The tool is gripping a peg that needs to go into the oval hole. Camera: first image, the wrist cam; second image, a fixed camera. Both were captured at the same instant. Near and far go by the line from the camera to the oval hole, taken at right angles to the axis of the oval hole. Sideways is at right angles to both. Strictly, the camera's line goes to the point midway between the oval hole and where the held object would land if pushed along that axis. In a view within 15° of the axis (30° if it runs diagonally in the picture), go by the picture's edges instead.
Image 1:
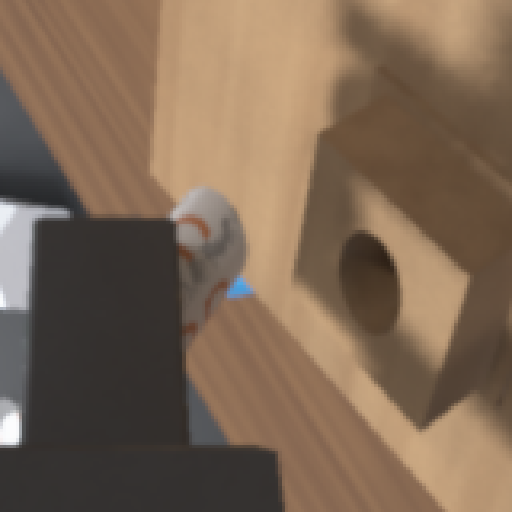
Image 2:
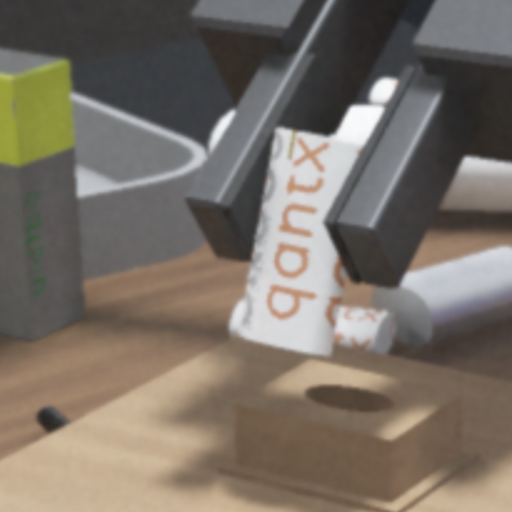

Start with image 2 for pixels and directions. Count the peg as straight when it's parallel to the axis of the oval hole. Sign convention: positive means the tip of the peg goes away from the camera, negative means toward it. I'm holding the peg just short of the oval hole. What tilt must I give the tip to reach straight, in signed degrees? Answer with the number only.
17

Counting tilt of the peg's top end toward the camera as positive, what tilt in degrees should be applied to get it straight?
17°

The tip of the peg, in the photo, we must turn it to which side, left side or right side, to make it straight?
right

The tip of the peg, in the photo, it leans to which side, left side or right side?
left

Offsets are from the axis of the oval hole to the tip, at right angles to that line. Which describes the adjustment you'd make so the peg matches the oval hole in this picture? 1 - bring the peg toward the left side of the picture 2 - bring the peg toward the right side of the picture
2

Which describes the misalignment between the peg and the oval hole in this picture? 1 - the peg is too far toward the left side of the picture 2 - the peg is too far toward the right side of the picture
1

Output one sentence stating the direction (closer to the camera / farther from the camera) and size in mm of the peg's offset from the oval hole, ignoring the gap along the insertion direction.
The peg is 7.9 mm closer to the camera.

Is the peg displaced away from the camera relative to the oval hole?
No
